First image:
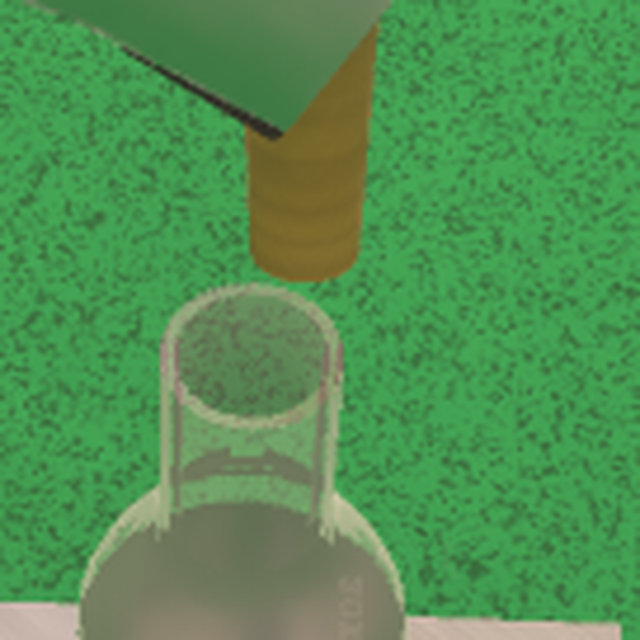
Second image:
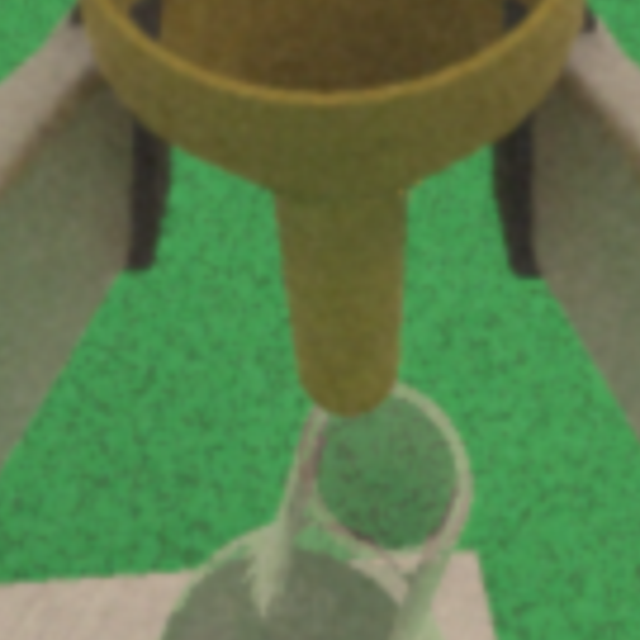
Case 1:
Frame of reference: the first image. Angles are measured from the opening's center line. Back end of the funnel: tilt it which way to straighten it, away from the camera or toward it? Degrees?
Toward the camera, 12°
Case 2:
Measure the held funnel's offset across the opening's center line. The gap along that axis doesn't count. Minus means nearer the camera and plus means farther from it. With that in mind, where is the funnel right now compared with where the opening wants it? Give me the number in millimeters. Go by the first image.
+6 mm
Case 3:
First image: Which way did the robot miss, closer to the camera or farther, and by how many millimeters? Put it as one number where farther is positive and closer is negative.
+6 mm
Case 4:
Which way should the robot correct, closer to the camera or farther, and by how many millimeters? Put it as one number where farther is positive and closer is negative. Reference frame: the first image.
-6 mm
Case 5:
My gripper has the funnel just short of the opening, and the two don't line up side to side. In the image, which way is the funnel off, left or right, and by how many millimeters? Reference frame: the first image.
Right, 5 mm
